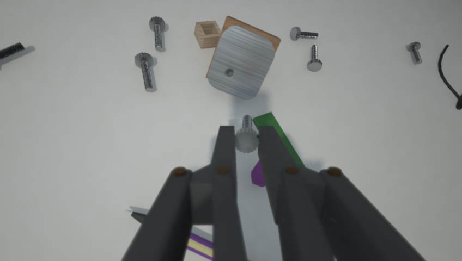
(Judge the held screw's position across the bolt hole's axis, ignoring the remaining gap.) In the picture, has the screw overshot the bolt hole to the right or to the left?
It has overshot to the right.
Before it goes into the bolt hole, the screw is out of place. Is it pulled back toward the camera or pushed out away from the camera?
Pushed out
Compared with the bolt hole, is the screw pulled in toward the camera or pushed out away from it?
Pushed out
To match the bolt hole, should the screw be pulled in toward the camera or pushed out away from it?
Pulled in
